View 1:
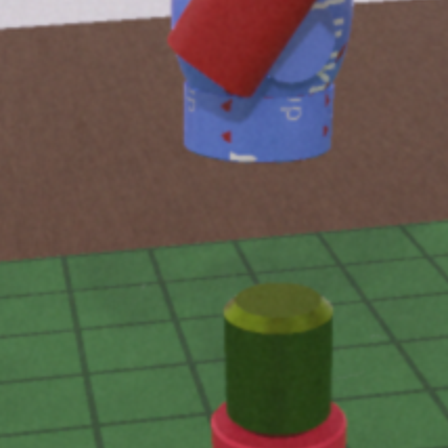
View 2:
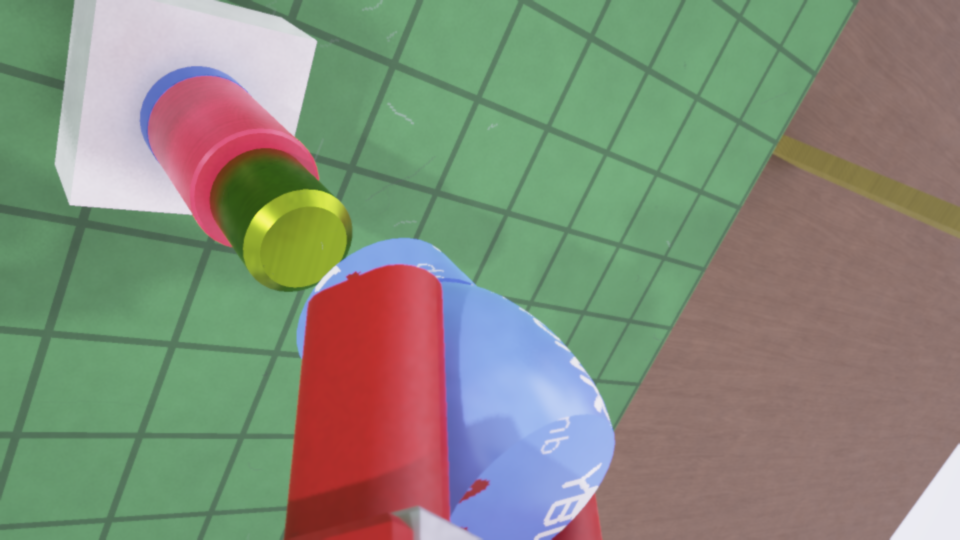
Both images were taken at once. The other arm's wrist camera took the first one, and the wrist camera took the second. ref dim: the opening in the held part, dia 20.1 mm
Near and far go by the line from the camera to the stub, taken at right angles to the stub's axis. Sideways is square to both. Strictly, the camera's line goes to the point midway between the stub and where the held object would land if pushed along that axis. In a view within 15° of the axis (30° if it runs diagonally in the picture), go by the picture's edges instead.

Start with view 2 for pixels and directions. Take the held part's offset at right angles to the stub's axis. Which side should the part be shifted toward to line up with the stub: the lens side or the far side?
the far side
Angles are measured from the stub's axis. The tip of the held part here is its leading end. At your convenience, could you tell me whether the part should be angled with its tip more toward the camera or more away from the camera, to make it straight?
Away
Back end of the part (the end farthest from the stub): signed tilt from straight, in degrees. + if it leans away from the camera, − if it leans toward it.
4°
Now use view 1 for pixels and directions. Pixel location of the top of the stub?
x=278, y=299
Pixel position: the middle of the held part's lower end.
x=257, y=145
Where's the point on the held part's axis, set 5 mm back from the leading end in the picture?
x=258, y=113
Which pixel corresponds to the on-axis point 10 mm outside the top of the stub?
x=277, y=244
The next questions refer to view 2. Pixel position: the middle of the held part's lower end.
x=379, y=313
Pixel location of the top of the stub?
x=304, y=247
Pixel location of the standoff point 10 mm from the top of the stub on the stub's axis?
x=329, y=277
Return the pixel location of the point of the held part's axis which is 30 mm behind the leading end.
x=510, y=471
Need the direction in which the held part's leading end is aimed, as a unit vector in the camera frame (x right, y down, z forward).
[-0.55, -0.52, 0.65]
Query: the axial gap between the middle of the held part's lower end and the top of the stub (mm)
27.7 mm
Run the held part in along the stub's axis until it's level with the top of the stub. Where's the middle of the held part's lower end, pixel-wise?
x=302, y=224
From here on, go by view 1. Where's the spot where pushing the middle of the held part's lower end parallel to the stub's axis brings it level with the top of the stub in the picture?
x=258, y=306
